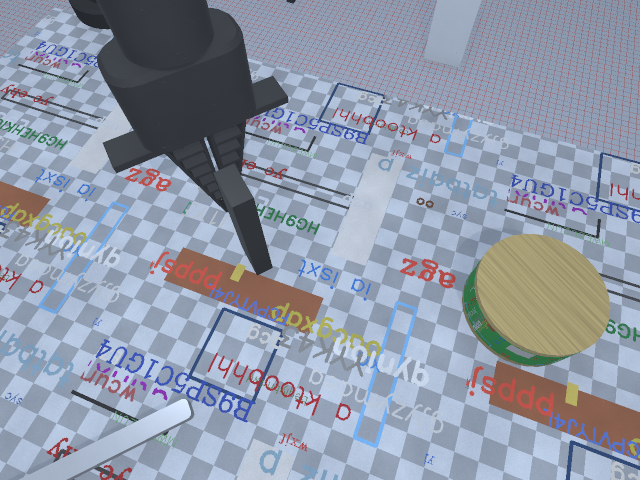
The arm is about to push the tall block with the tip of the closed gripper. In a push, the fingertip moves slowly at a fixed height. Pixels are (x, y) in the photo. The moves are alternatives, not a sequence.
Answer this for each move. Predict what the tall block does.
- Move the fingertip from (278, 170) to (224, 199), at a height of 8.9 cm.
It starts to tip over.
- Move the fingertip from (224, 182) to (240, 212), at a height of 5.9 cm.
It starts to tip over.
